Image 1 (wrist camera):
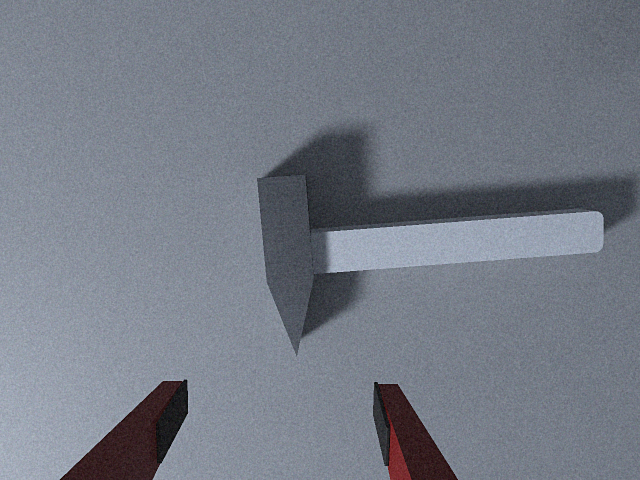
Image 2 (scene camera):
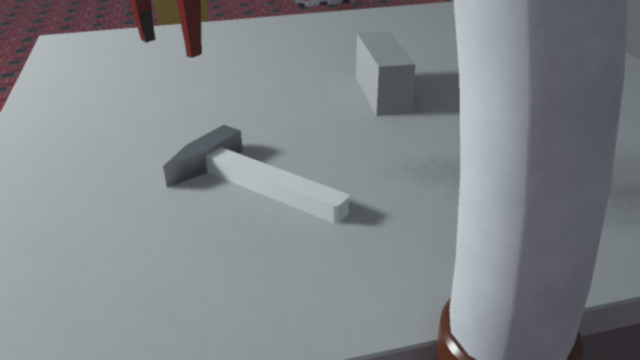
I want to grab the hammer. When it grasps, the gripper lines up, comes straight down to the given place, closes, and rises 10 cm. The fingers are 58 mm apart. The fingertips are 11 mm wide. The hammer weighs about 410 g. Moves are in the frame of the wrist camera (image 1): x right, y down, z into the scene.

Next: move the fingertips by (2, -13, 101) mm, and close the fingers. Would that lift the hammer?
No

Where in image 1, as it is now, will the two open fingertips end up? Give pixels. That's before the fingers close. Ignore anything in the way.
(245, 308) and (356, 310)

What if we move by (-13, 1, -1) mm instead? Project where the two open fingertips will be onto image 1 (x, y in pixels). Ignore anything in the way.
(144, 399) and (330, 402)

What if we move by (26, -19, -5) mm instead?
(268, 340) and (460, 342)

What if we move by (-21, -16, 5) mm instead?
(126, 341) and (305, 344)

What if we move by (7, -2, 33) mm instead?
(230, 363) and (381, 365)

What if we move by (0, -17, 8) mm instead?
(194, 335) and (370, 337)

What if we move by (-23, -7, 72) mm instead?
(181, 329) and (307, 331)

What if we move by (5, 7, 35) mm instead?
(225, 386) and (375, 388)

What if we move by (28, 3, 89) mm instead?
(292, 343) and (409, 345)
